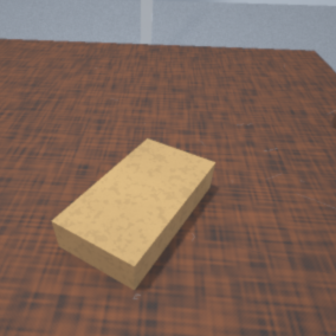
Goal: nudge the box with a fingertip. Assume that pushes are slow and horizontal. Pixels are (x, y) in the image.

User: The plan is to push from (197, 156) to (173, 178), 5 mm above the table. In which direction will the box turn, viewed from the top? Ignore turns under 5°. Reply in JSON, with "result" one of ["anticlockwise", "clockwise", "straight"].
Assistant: {"result": "straight"}
